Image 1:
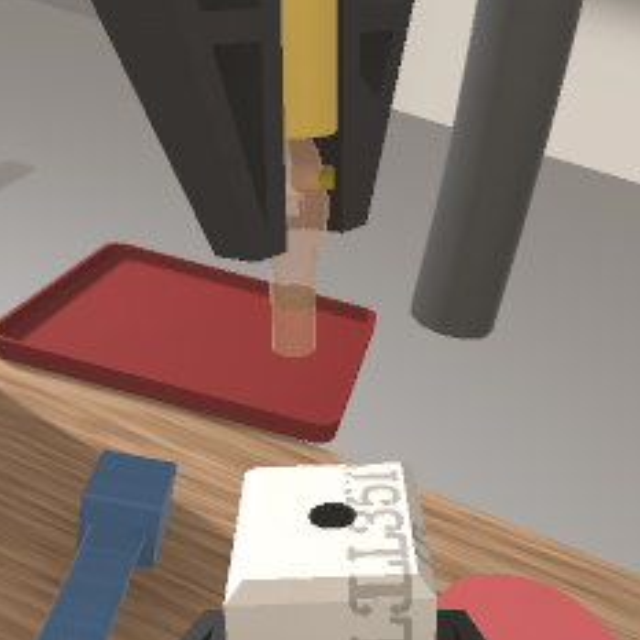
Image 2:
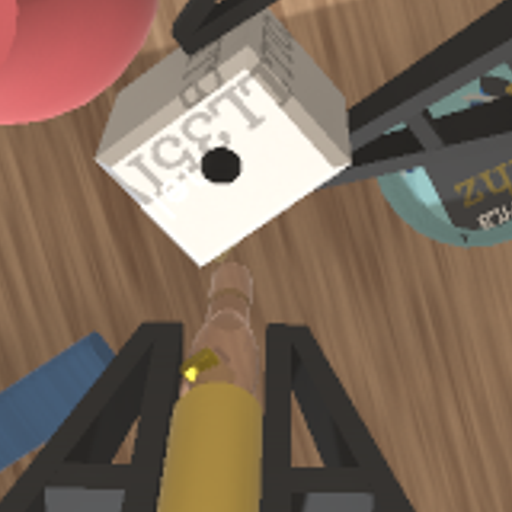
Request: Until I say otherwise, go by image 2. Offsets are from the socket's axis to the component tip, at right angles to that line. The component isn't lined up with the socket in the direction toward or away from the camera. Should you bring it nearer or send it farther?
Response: Nearer
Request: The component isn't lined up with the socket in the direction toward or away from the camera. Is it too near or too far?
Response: Too far
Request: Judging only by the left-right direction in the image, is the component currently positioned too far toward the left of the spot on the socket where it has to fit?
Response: No
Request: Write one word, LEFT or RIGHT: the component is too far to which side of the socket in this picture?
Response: RIGHT
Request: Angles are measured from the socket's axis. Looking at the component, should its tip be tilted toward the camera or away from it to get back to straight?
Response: toward
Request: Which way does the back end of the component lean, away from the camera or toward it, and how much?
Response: Toward the camera, 2 degrees.
